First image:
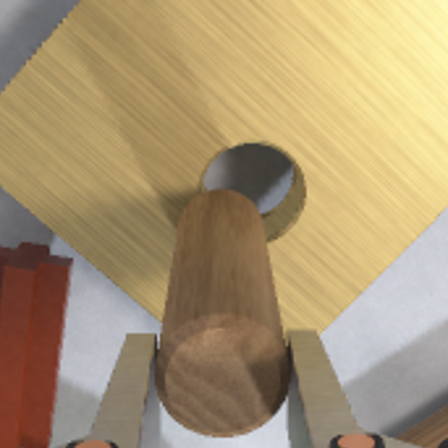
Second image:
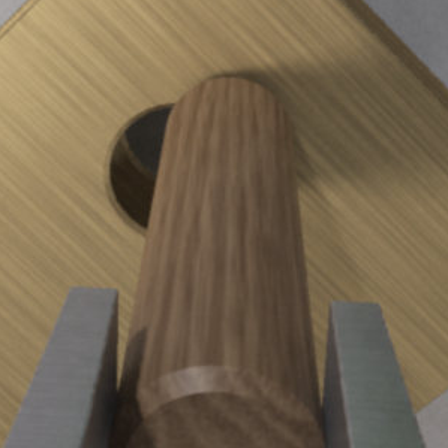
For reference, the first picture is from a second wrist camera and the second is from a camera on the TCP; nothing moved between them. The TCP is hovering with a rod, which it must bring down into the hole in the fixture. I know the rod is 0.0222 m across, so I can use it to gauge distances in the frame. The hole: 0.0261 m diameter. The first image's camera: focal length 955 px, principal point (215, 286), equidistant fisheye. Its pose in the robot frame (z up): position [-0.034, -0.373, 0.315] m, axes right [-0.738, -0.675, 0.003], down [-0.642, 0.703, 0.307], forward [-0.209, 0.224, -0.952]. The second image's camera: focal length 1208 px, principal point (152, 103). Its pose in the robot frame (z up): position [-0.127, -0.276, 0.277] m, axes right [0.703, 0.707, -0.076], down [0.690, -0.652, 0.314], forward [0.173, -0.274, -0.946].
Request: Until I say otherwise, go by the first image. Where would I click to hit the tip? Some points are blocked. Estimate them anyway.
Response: (220, 229)
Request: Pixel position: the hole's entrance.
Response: (252, 193)
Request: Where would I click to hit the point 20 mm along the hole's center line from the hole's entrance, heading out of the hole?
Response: (255, 210)
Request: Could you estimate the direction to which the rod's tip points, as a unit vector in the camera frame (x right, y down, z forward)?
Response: [0.00, -0.31, 0.95]
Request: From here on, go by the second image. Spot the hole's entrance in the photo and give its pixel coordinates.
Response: (180, 176)
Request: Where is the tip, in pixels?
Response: (228, 133)
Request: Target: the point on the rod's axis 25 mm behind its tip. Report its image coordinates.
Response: (226, 187)
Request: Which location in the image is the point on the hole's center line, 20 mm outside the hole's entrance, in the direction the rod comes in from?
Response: (173, 220)
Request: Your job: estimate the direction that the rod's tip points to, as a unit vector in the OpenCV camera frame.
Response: [0.07, -0.32, 0.95]
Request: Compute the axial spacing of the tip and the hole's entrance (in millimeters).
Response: 1.4
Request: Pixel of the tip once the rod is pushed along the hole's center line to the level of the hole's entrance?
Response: (228, 131)
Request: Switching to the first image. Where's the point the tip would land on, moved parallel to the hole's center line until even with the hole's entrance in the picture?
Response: (220, 227)
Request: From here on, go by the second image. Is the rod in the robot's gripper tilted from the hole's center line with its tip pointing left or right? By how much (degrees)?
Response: 0°
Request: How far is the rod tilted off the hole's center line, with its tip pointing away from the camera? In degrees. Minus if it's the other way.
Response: 0
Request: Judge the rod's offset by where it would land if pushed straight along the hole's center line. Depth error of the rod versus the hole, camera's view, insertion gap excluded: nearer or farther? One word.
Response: nearer
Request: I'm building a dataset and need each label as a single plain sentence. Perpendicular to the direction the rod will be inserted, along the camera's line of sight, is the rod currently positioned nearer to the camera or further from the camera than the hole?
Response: It is positioned nearer to the camera.
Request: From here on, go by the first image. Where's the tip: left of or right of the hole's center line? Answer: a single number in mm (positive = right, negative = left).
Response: -8.1
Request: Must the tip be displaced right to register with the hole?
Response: Yes
